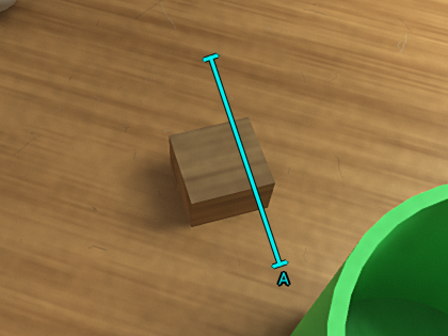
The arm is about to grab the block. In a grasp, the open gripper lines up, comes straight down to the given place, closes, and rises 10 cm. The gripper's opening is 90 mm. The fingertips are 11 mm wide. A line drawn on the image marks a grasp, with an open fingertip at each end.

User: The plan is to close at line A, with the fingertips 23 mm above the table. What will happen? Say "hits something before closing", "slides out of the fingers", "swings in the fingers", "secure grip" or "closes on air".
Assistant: closes on air
